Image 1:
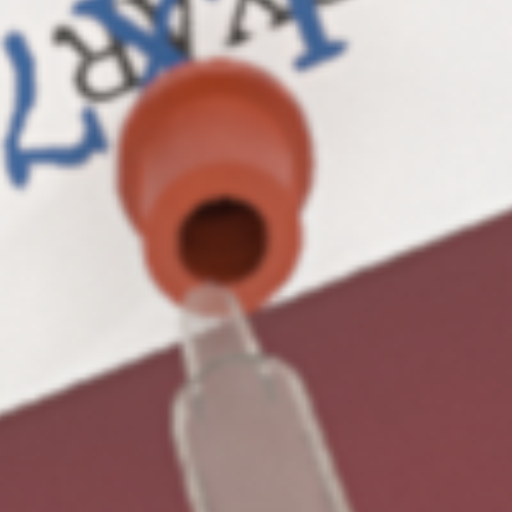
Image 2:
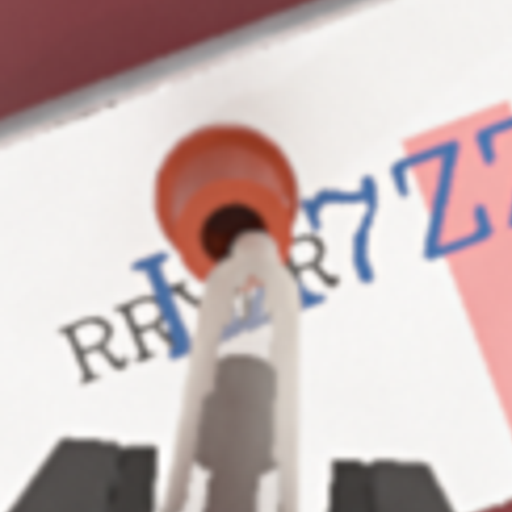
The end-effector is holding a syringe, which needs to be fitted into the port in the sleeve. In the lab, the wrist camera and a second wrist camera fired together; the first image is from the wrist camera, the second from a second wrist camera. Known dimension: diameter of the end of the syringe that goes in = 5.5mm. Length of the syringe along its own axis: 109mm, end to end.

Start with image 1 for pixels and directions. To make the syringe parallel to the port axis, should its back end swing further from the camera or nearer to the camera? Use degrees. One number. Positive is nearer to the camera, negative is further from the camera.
+1
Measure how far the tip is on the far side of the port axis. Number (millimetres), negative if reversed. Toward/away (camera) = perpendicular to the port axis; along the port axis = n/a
+1.0
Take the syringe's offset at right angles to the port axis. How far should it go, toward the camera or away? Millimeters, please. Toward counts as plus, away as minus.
+1.0 mm
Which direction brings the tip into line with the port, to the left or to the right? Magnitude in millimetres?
right, 1.6 mm
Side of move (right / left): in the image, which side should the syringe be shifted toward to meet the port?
Right
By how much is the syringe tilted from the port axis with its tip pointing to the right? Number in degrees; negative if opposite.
-5
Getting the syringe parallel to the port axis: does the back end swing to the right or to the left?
left
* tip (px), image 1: (208, 314)
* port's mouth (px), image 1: (222, 241)
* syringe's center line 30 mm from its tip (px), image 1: (262, 487)
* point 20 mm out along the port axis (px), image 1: (233, 338)
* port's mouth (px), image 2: (234, 236)
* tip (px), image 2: (255, 253)
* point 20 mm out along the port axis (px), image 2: (244, 286)
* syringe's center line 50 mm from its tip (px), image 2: (240, 409)
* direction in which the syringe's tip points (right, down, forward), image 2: [-0.02, -0.18, 0.98]
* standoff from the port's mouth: 12.1 mm
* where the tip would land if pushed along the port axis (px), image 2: (248, 225)
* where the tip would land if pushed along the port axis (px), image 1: (203, 256)
